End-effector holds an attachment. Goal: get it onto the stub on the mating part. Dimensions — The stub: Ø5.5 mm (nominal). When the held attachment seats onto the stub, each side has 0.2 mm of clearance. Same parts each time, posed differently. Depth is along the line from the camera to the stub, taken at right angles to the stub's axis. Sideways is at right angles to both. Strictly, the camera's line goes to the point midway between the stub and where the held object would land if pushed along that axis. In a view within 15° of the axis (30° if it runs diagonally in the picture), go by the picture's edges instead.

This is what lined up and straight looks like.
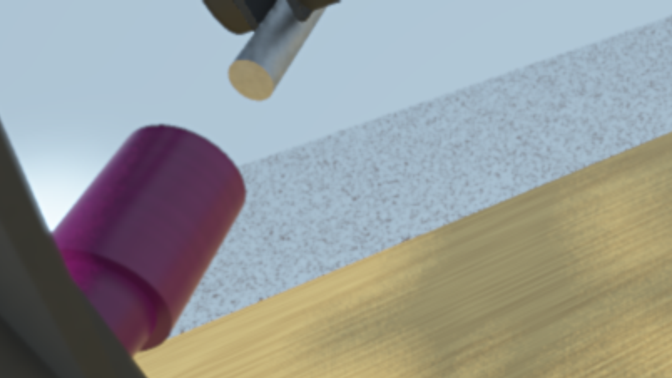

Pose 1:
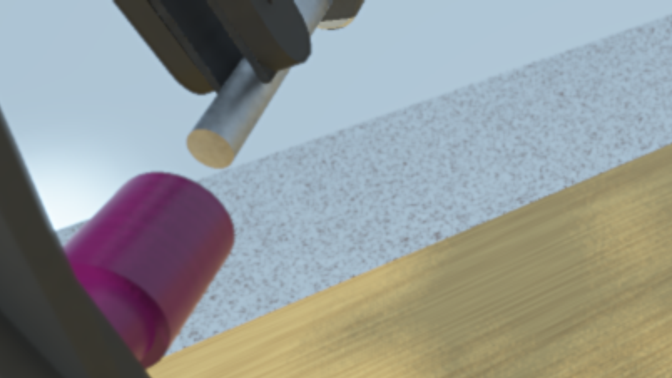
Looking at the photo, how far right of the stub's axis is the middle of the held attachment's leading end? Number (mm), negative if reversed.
1
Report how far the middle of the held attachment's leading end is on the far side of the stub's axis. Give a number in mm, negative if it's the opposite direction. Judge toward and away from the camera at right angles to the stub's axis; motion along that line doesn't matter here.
1

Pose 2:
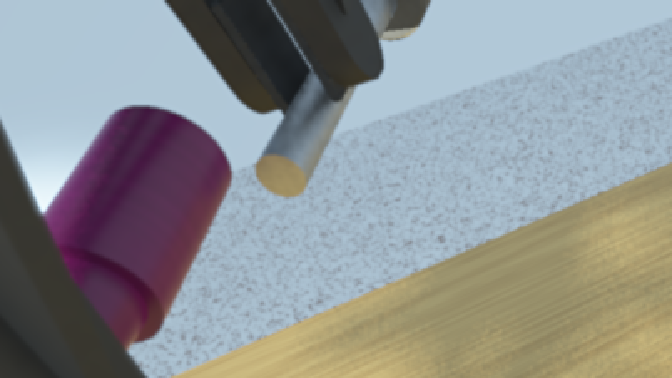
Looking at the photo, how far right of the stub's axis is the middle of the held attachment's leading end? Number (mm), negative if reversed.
-10
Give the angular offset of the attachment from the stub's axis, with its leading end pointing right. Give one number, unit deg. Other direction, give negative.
-3.1

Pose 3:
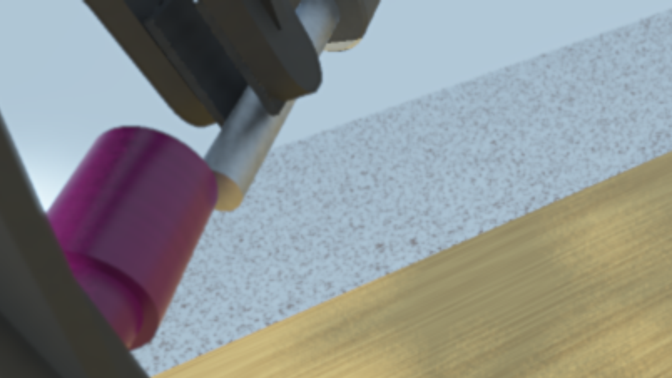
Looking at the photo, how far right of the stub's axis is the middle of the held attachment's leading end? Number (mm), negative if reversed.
-6
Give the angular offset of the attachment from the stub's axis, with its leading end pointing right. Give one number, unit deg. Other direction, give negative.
-2.3

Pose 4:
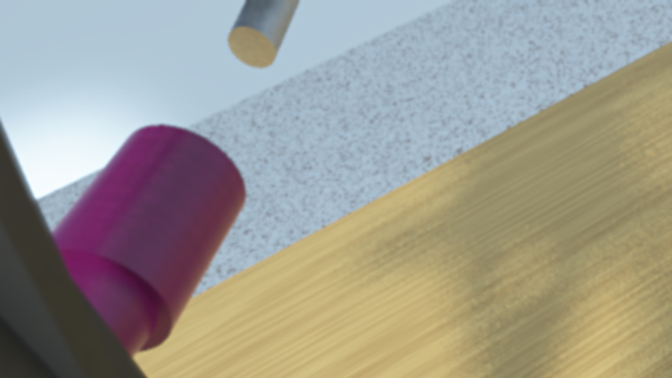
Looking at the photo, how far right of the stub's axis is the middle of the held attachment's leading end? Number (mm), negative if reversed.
-1
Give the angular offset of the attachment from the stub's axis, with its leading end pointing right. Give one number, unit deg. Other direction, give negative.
4.8
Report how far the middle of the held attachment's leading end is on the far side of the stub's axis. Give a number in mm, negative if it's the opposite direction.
3

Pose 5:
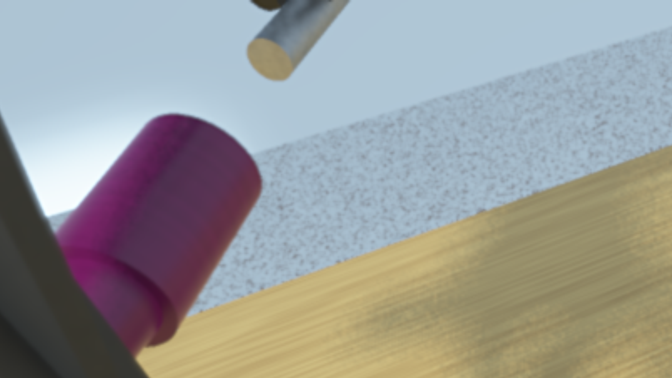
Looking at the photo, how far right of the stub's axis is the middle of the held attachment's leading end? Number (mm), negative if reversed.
2
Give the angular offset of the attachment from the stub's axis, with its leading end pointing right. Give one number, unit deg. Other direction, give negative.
-2.1
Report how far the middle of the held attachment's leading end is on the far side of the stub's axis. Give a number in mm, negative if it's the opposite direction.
1

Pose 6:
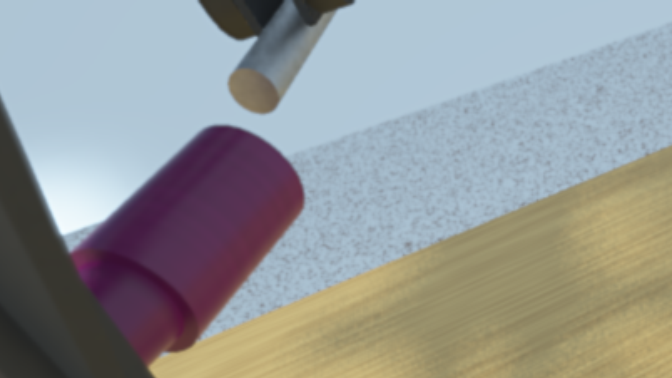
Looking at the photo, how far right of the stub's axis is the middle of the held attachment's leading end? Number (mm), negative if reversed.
4
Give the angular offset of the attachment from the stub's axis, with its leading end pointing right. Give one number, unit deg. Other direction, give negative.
7.1
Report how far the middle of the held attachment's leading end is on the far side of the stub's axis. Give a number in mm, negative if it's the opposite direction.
3

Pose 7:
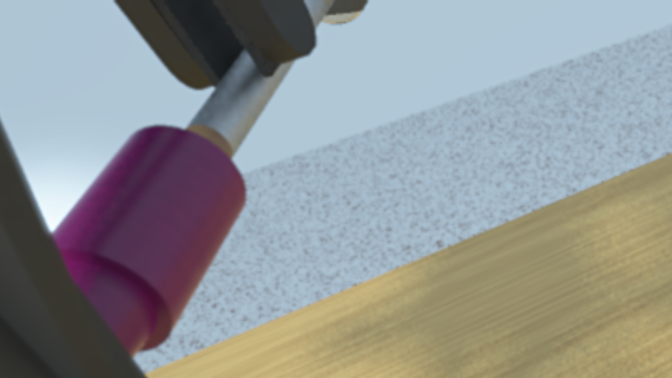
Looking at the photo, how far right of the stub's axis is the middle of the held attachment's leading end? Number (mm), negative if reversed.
0
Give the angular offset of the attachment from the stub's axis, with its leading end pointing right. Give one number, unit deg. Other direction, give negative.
-0.2
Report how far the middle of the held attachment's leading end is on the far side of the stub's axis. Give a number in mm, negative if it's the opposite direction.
0
